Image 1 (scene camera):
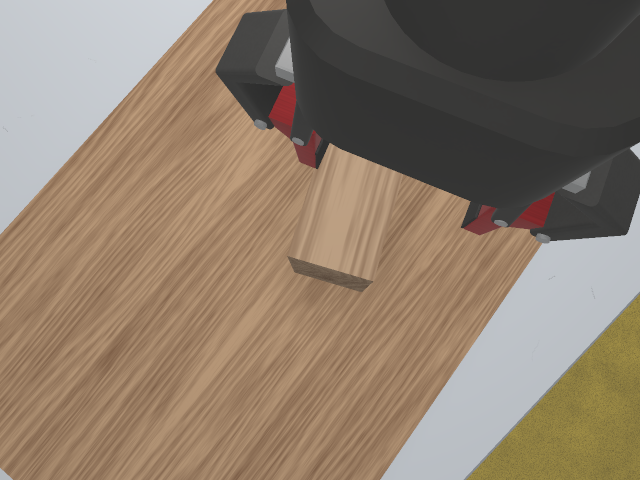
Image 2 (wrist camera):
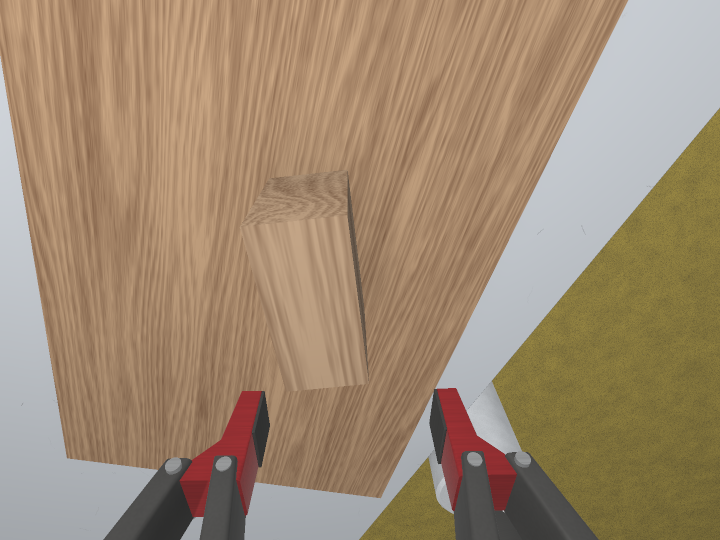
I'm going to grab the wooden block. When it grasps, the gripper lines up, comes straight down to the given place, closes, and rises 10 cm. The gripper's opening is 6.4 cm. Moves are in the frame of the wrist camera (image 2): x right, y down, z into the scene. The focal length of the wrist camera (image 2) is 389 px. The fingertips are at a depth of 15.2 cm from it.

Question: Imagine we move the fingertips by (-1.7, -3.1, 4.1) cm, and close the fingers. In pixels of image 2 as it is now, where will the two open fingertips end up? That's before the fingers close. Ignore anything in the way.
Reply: (252, 316) and (381, 315)

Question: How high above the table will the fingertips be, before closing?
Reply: 6.8 cm

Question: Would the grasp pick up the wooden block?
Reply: Yes
